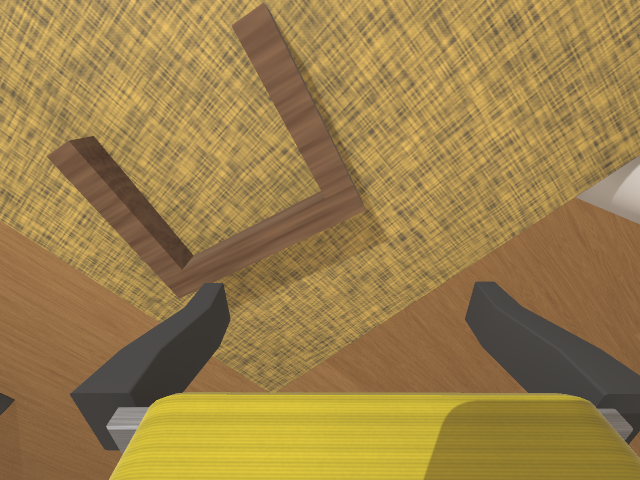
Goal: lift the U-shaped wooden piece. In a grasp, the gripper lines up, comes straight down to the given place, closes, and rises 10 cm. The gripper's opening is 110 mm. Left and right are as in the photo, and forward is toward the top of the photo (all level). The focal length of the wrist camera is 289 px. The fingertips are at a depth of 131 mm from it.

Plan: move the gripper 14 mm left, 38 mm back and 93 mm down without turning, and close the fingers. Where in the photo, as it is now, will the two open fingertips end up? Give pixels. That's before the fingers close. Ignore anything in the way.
(251, 264) and (388, 263)

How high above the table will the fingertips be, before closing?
9 mm

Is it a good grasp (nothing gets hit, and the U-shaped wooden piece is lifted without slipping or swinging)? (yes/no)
no

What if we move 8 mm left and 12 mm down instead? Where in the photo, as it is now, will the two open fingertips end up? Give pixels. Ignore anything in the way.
(217, 286) and (441, 285)

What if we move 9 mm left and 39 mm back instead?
(221, 361) and (434, 361)

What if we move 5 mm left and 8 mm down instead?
(222, 291) and (452, 290)

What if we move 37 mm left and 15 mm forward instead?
(137, 274) and (390, 273)

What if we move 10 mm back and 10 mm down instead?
(235, 304) and (456, 304)

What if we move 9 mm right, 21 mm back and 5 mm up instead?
(249, 344) and (482, 344)

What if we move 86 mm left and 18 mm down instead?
(72, 278) and (284, 277)

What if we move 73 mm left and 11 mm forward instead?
(60, 281) and (307, 280)
